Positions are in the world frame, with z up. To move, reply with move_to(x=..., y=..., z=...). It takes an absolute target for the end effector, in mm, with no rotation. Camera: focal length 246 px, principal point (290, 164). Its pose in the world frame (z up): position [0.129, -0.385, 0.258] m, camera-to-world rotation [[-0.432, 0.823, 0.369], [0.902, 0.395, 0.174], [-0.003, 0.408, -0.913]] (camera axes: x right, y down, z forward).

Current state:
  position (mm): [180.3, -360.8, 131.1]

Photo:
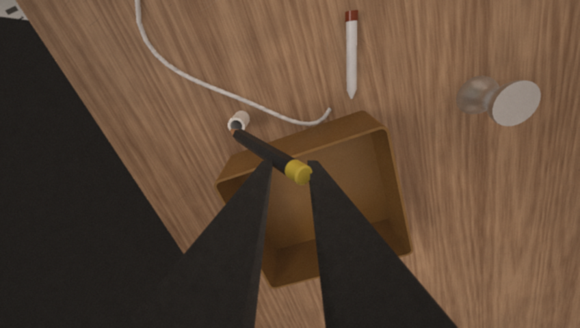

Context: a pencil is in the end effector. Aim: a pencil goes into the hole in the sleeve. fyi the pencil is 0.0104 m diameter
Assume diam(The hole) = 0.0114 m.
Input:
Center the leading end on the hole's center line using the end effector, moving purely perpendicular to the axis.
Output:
move_to(x=183.8, y=-359.1, z=131.1)
